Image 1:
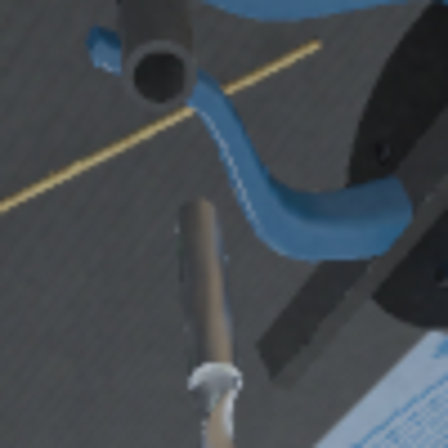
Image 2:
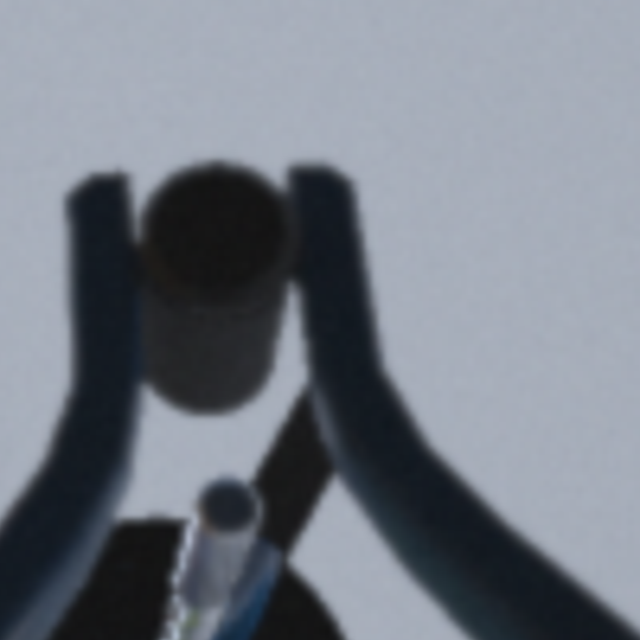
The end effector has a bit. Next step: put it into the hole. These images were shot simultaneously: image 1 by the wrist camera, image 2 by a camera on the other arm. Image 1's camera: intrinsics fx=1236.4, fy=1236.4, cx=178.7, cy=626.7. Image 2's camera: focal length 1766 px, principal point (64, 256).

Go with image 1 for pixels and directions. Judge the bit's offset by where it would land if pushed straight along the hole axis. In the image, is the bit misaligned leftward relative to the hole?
No
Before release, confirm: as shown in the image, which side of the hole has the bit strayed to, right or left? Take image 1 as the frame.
Right
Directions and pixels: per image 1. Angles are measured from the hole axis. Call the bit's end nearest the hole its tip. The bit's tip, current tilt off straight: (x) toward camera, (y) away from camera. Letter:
y
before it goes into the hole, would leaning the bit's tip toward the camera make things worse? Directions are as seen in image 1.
no
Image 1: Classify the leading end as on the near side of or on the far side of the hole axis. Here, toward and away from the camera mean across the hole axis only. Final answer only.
Far side
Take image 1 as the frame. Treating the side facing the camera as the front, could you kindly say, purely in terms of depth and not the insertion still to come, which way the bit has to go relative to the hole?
Toward the front
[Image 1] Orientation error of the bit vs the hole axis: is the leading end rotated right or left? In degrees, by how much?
0°
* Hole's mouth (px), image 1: (160, 77)
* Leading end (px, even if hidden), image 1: (197, 217)
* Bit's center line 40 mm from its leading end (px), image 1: (218, 409)
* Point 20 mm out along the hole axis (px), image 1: (168, 154)
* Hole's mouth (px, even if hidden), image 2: (206, 350)
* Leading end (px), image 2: (229, 508)
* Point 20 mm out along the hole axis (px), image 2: (197, 426)
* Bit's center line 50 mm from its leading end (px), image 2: (195, 607)
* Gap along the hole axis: 27 mm
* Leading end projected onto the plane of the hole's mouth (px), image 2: (245, 418)
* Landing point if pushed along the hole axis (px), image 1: (184, 109)
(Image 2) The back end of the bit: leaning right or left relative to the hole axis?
Left
